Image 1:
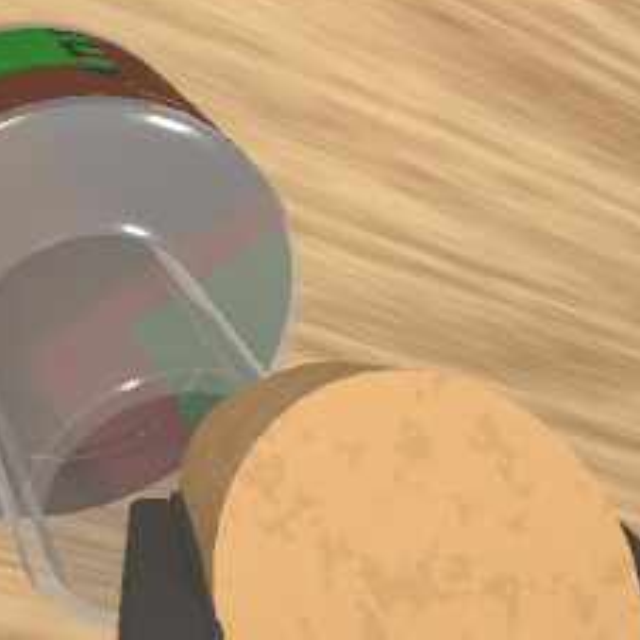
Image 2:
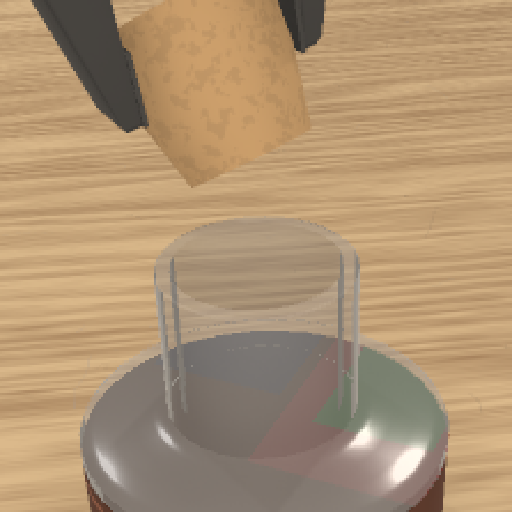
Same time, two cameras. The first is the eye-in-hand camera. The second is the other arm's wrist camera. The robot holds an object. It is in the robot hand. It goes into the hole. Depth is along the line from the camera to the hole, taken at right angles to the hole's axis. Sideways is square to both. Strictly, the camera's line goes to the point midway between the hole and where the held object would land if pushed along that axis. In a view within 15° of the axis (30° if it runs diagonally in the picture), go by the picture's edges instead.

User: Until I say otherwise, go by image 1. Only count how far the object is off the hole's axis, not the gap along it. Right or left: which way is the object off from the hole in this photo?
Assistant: It's off to the right.
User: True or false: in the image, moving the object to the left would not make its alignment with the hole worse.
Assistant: True
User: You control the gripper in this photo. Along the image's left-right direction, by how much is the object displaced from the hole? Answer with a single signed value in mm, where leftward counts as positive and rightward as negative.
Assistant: -12.5 mm
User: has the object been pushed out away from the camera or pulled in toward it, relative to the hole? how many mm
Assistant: pulled in toward the camera, 7.2 mm
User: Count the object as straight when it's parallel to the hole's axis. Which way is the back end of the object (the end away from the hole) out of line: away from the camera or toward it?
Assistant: Toward it
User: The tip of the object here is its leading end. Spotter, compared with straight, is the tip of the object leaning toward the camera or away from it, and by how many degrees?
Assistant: Away from the camera, 31.3°
